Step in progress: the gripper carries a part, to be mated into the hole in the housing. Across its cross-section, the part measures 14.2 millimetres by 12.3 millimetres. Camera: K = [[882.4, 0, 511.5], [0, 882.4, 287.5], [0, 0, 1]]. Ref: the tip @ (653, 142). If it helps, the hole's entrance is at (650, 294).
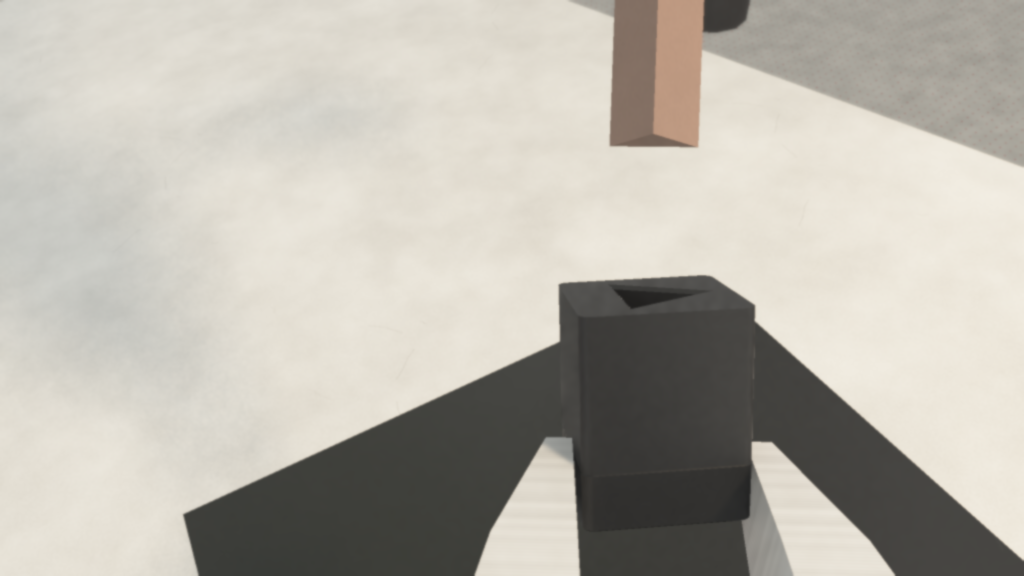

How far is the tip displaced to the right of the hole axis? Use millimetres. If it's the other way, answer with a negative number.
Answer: 1
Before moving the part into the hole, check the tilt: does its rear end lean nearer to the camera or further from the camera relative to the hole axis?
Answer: further
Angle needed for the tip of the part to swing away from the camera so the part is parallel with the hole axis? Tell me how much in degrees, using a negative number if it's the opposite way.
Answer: 13
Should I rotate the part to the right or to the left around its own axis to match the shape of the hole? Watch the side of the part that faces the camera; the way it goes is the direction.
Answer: left
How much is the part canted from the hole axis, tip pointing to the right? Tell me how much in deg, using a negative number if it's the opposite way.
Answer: -2
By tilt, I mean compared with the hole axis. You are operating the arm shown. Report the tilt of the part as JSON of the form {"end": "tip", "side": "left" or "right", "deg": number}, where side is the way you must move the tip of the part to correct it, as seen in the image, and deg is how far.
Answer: {"end": "tip", "side": "right", "deg": 2}
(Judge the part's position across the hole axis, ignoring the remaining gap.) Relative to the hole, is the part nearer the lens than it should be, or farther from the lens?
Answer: Farther
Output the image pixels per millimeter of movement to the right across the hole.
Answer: 6.6
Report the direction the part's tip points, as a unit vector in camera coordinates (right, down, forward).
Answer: [-0.04, 1.00, 0.00]
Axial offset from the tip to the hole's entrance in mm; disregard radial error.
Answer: 22 mm
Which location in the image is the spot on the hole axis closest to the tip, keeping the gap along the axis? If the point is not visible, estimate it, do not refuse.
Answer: (650, 146)
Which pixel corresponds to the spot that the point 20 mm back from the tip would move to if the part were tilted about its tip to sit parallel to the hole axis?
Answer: (653, 9)
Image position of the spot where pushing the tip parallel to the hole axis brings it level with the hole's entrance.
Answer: (653, 281)
